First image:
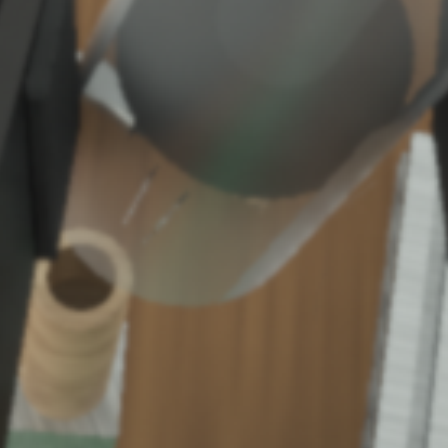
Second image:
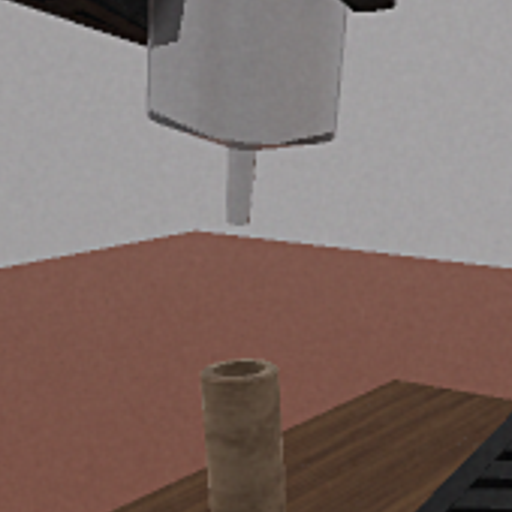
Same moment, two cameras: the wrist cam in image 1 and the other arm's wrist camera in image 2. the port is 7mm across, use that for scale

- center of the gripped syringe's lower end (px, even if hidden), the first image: [139, 227]
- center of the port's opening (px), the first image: [81, 276]
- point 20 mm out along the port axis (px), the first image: [95, 195]
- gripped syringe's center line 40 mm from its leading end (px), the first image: [287, 14]
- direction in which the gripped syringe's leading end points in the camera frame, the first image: [-0.30, 0.53, 0.79]
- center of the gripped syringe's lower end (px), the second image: [237, 222]
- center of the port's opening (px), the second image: [239, 368]
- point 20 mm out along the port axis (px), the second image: [229, 224]
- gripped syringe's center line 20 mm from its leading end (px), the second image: [247, 64]
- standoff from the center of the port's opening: 21.1 mm
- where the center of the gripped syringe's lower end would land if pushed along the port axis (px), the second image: [247, 378]
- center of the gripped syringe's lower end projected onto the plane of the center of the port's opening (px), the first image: [119, 310]
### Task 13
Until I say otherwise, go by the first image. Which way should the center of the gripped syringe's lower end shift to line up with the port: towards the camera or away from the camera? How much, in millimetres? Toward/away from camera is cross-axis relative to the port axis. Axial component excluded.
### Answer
away, 2.6 mm
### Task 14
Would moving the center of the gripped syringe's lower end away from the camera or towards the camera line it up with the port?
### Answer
away
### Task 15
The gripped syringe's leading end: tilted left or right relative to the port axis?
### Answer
left
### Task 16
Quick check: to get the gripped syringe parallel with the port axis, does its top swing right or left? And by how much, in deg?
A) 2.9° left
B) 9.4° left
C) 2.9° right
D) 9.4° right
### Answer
B
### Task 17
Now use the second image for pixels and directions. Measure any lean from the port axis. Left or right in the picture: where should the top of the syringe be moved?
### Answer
Left
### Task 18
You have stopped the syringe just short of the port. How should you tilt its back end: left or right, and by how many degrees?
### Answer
Left, 6.7°
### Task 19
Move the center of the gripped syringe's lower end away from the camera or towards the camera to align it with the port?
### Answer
away
